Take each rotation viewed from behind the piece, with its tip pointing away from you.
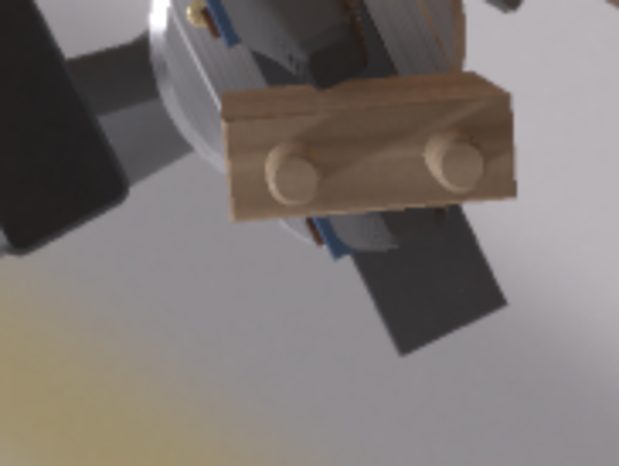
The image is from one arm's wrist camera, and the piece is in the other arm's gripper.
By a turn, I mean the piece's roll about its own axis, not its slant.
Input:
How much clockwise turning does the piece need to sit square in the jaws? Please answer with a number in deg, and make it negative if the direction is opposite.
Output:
21.7
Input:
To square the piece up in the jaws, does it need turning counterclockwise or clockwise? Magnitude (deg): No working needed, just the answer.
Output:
clockwise, 21.7°
